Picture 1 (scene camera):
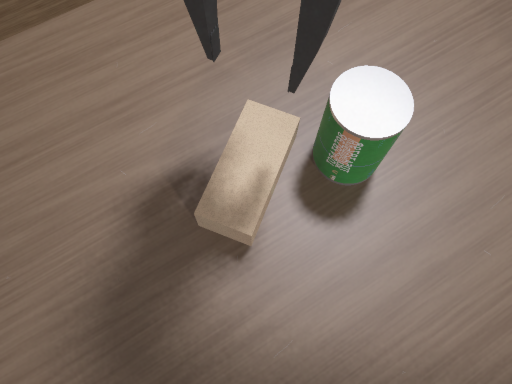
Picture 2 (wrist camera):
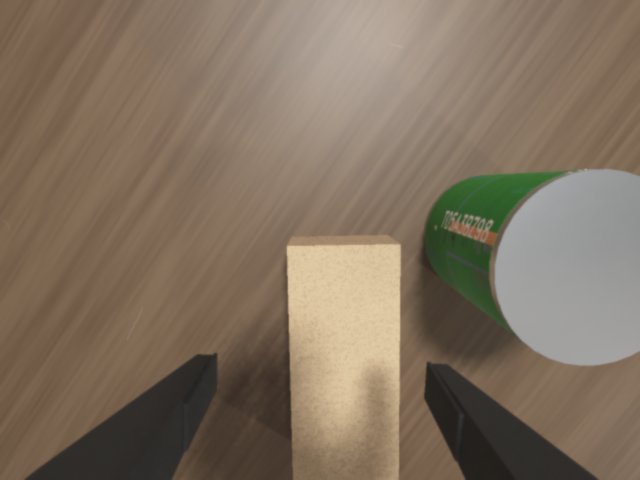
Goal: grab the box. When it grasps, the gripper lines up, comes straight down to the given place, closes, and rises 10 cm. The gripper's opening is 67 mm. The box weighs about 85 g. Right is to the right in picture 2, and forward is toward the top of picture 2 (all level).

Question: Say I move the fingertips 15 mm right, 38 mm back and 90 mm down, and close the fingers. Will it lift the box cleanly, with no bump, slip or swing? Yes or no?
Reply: No

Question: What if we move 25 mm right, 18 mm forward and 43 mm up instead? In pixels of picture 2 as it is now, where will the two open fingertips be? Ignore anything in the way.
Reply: (286, 376) and (589, 388)

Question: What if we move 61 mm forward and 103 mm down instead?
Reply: (257, 181) and (381, 187)
